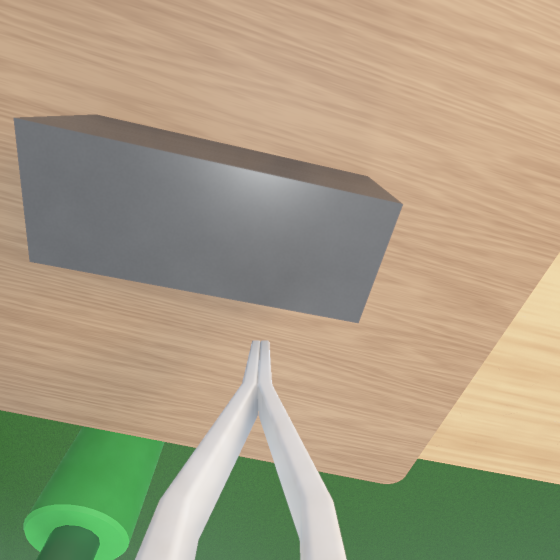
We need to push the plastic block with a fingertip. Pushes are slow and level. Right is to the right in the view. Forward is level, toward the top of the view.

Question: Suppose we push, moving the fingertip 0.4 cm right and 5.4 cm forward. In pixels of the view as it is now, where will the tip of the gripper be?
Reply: [266, 253]

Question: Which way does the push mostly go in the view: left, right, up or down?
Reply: up

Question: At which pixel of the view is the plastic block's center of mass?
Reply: [220, 213]

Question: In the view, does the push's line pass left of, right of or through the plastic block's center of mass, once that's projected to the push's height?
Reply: Right of it

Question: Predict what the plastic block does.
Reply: It slides, and turns counterclockwise by about 20° (seen from above).
